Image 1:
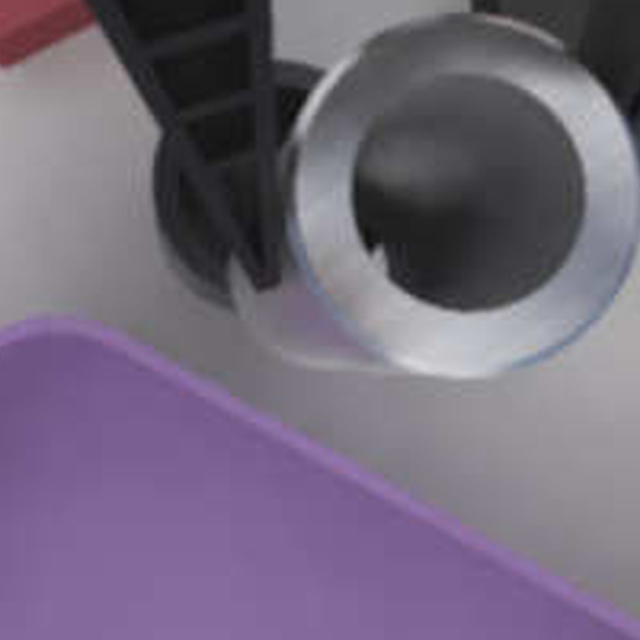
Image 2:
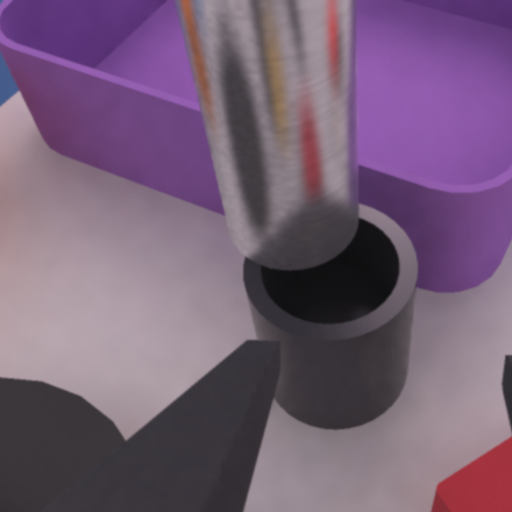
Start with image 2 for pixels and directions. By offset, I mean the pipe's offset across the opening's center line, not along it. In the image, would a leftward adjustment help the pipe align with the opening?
No

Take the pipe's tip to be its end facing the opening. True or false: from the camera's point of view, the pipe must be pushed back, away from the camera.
False

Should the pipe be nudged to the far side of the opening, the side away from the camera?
No

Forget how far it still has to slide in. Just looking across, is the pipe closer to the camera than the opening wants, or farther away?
farther away
